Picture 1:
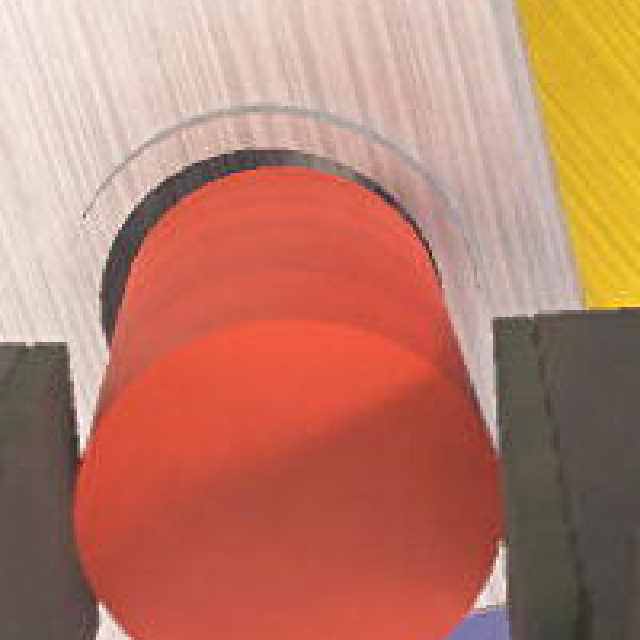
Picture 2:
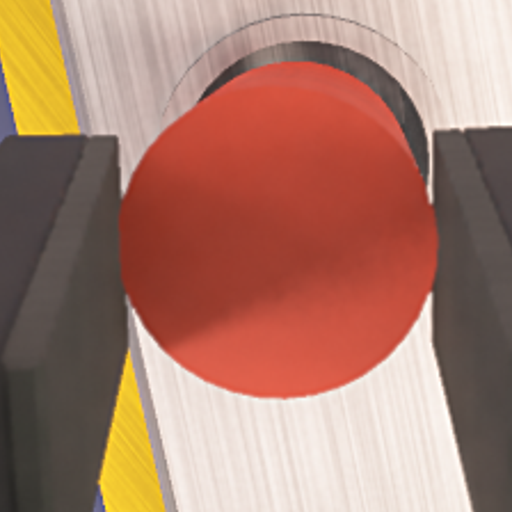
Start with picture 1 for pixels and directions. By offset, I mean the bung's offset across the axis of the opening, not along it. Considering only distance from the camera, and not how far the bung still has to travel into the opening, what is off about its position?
It is too close to the camera
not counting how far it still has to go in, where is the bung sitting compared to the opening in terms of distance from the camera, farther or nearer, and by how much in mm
nearer, 0.7 mm
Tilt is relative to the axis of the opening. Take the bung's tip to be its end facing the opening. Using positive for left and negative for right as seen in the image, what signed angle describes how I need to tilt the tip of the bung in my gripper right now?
-4°
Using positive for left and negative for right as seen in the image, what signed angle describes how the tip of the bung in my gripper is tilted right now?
4°
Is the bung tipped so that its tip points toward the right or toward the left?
Its tip points toward the left.
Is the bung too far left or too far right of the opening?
right
